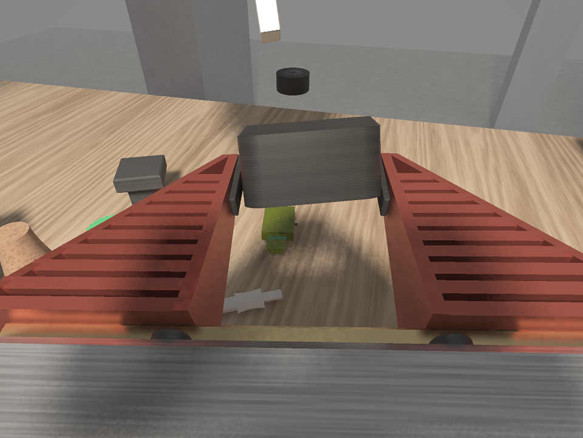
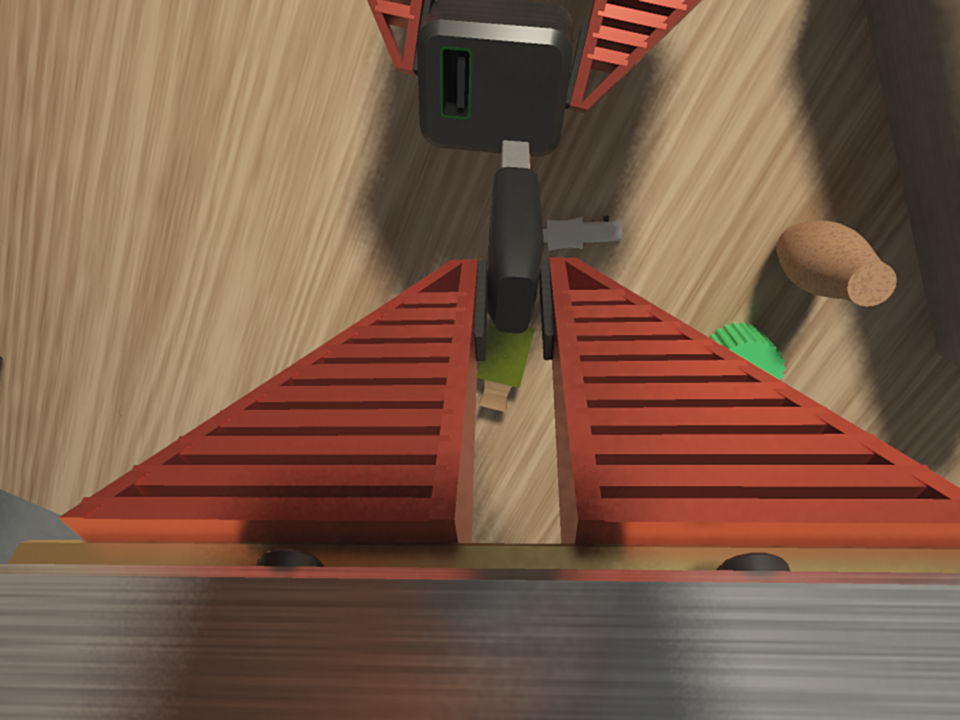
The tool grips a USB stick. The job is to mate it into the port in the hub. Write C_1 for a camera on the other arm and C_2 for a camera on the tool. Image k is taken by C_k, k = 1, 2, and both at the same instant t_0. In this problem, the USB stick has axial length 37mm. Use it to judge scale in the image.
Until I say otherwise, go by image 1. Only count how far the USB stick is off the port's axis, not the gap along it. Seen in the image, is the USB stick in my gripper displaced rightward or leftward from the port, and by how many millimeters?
Leftward, 13.4 mm
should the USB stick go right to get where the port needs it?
yes
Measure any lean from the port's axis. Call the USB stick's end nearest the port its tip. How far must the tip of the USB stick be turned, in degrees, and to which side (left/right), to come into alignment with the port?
4 degrees, left
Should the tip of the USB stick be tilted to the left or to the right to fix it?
The tip should be tilted to the left.
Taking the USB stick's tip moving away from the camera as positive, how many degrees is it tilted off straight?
3°
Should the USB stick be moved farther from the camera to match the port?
No
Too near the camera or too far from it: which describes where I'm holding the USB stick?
Too far from it.
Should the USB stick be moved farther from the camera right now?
No
